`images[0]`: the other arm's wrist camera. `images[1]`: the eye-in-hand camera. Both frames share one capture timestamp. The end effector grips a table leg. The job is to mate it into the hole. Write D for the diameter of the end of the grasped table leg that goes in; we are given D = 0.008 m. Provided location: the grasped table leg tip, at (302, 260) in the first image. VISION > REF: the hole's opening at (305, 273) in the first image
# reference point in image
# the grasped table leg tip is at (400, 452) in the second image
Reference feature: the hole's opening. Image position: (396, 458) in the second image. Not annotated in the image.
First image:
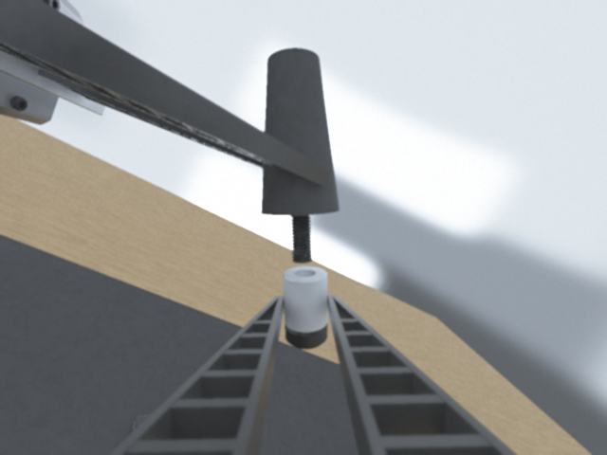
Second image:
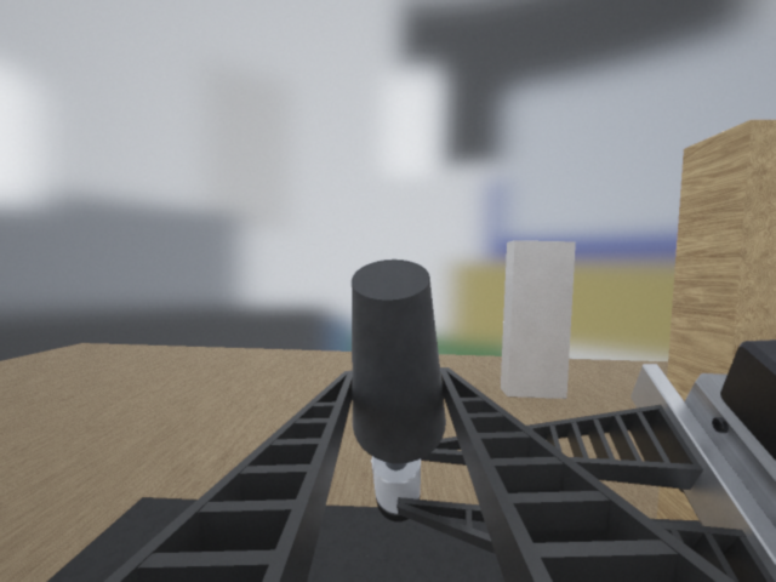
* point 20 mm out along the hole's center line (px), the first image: (304, 222)
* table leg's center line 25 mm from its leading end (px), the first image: (299, 194)
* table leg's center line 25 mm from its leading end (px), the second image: (398, 405)
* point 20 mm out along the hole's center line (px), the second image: (394, 422)
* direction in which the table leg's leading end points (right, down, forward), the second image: [0.06, 0.84, 0.55]
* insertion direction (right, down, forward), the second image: [0.04, 0.85, 0.53]
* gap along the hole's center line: 0.6 cm
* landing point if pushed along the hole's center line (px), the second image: (401, 461)
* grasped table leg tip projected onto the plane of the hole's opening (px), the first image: (302, 274)
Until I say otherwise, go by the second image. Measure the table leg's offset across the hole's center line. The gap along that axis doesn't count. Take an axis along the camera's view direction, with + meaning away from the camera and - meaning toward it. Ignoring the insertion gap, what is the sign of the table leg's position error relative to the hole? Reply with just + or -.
-
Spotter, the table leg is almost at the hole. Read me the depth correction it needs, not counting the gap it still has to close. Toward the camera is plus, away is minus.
-1 mm
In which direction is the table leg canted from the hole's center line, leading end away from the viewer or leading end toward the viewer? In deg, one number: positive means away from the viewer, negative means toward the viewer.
1
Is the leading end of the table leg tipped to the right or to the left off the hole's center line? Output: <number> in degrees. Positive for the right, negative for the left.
1
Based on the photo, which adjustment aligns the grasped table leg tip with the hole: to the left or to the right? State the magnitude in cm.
0.2 cm left
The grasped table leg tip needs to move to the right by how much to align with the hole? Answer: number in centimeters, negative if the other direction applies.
-0.2
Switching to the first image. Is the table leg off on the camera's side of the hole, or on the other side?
the camera's side
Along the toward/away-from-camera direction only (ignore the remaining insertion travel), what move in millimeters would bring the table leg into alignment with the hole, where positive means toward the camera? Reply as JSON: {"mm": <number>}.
{"mm": -2}
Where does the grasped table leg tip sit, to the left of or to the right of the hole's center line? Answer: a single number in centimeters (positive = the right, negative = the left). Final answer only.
-0.1
